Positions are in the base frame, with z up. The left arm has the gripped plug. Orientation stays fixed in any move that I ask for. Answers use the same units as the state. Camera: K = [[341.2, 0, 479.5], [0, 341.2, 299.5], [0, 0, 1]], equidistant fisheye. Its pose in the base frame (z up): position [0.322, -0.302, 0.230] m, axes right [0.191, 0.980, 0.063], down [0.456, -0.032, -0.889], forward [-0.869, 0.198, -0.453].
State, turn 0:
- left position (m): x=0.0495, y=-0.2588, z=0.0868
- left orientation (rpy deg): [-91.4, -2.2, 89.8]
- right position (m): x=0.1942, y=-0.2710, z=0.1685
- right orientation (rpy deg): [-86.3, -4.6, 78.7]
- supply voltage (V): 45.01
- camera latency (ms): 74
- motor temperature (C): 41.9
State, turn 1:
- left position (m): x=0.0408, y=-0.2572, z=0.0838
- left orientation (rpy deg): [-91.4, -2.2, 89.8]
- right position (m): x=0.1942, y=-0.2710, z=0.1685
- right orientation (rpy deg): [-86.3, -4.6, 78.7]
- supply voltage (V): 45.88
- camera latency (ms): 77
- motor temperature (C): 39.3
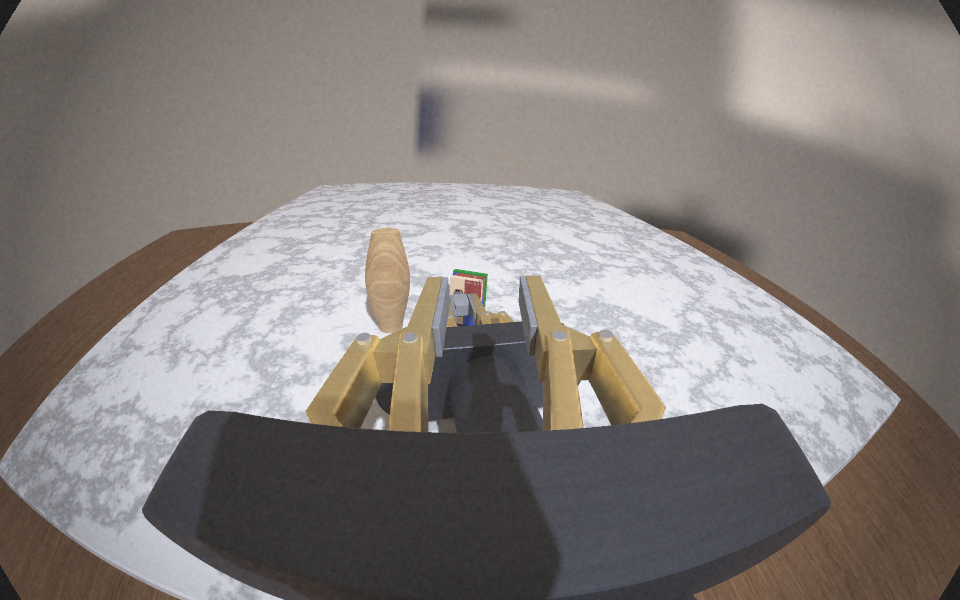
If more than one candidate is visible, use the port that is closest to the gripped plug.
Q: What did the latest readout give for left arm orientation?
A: [-91.4, -2.2, 89.8]
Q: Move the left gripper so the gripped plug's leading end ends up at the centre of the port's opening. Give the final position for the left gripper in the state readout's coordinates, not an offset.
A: x=0.0364, y=-0.2552, z=0.0826
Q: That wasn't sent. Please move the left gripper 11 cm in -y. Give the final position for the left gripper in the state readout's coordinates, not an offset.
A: x=0.0408, y=-0.3672, z=0.0838
